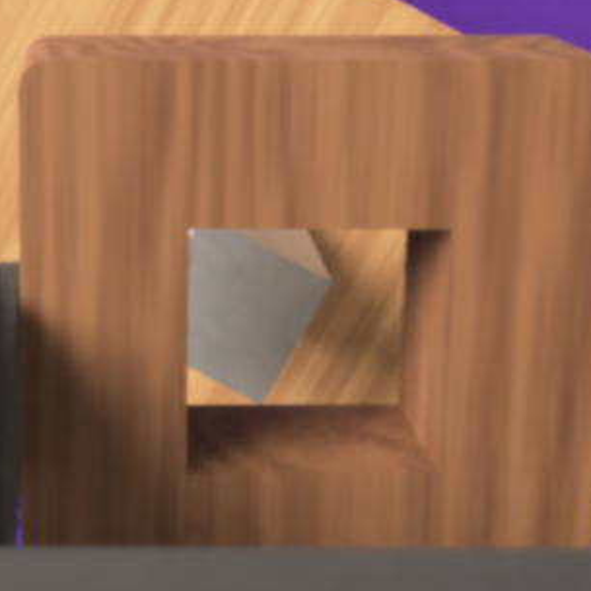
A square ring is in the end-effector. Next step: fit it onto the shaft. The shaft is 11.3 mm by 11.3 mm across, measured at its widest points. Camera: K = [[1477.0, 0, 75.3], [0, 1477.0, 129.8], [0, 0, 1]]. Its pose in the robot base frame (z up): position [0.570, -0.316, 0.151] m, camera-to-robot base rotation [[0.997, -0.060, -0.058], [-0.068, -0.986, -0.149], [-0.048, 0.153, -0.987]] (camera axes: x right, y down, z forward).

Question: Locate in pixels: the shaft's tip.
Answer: (232, 310)
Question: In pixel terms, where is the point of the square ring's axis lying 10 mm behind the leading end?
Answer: (312, 344)
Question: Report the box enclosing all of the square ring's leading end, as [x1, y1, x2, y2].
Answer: [24, 34, 569, 540]
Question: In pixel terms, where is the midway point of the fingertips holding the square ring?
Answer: (301, 341)
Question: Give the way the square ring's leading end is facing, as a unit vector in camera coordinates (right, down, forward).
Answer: [0.00, -0.19, 0.98]
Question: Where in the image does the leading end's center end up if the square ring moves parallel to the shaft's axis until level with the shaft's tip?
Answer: (273, 251)
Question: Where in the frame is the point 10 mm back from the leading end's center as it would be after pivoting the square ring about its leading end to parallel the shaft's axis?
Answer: (304, 338)
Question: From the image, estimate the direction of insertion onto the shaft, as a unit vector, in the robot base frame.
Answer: [0.00, 0.00, -1.00]
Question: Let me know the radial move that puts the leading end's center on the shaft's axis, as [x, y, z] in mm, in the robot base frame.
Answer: [-3.4, -4.6, 0.0]
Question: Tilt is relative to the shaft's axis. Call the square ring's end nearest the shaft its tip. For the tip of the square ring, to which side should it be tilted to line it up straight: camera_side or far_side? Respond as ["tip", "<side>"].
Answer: ["tip", "far_side"]
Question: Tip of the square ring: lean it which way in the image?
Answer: Right
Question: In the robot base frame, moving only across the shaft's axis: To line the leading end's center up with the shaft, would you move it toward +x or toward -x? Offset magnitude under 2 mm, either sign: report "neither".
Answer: -x
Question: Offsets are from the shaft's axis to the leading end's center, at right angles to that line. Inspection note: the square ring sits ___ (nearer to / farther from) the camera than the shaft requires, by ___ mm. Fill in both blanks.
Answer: Nearer to, 3.8 mm
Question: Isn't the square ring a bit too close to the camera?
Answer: Yes
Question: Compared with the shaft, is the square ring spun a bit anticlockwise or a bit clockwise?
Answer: anticlockwise
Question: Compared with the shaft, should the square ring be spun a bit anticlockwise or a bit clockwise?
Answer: clockwise
